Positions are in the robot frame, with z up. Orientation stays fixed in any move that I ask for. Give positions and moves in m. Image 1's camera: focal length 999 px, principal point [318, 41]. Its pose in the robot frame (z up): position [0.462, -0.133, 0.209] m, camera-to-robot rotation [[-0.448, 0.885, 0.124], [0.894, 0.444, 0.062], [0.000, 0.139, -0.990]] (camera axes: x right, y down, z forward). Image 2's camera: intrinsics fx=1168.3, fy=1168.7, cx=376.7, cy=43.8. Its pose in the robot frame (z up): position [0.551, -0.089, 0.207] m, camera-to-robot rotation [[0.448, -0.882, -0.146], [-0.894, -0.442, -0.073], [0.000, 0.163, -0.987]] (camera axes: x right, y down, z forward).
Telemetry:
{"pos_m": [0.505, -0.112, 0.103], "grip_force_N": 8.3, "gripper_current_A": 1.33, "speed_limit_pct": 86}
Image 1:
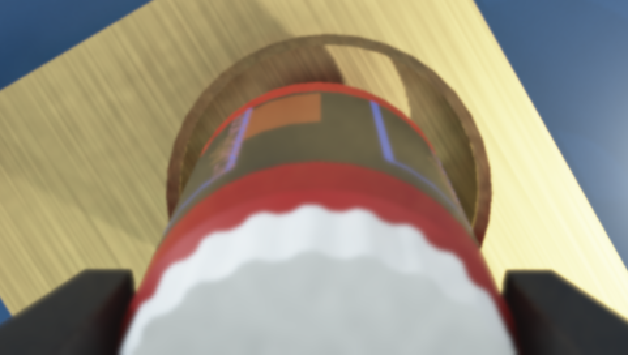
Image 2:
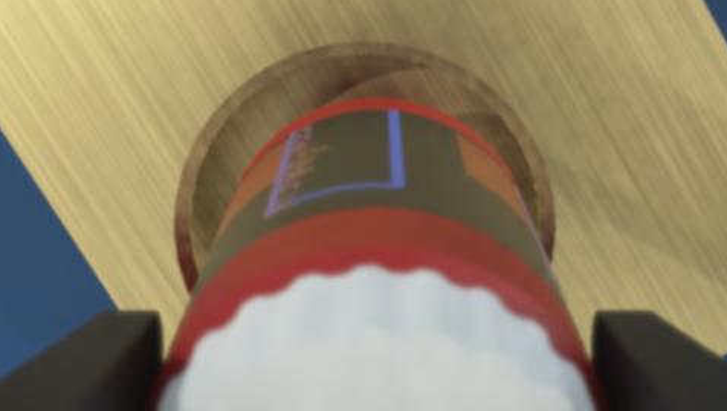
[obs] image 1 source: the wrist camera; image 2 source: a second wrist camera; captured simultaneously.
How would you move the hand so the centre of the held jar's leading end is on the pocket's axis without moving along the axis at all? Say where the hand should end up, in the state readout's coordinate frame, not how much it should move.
[0.504, -0.111, 0.103]
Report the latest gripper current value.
1.33 A
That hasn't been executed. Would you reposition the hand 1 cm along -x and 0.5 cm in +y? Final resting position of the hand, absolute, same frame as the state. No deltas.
[0.495, -0.107, 0.103]
